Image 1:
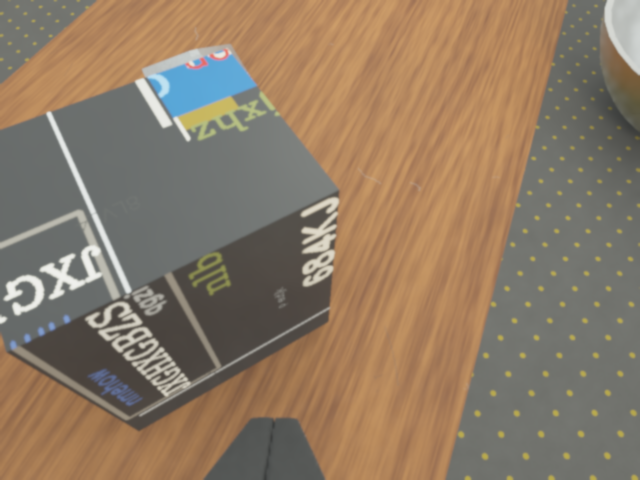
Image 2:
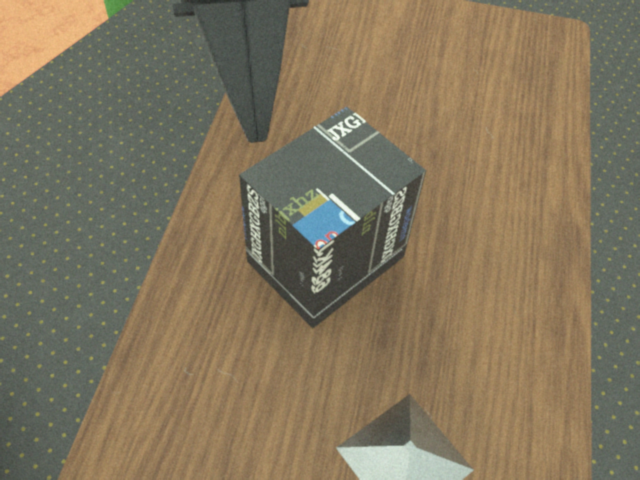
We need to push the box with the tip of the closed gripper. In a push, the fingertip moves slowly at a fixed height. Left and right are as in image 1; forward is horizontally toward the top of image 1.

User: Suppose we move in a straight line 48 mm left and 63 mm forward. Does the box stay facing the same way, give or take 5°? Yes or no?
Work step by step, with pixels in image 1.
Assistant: The push goes from (274, 424) to (140, 222).
In image 1, it goes mostly up.
The center of mass is at (179, 254). Projected to the push's height, it's at (170, 233).
The push's line passes left of the center of mass.
Pushing up, left of the center of mass, turns it clockwise.
Answer: No
